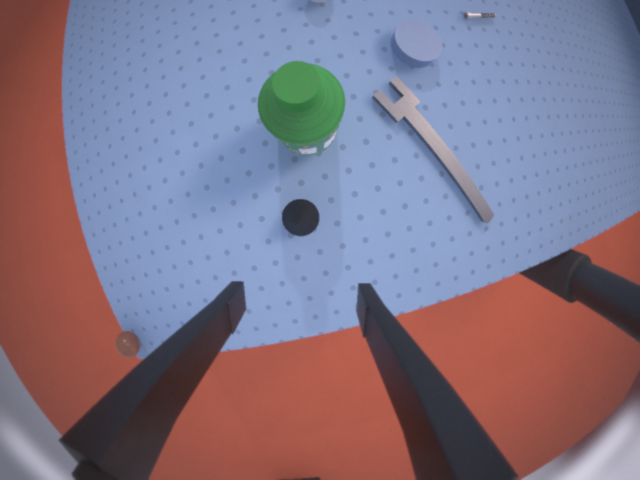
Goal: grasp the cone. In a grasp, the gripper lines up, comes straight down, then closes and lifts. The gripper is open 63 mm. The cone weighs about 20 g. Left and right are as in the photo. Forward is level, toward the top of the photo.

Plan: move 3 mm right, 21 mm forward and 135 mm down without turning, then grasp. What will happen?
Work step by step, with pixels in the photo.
Open fingertips: [281, 220] and [343, 221]
Their height above the table: 26 mm
Way in: clear.
The fingers overlap it by 18 mm from their tips.
Width at the pads: 17 mm
Once gripped, the pads press on it about 25° from head-on.
Weight: about 20 g
Center of mass: [299, 219], 0 mm horizontally from the middle of where it's gripped
The pads can hold that.
Answer: It's held firmly, and lifts cleanly.

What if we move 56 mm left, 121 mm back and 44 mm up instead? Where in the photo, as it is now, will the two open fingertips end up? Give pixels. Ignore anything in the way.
[184, 458] and [267, 474]

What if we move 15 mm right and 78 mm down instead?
[286, 256] and [362, 257]

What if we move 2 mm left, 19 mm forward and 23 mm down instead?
[249, 251] and [350, 252]
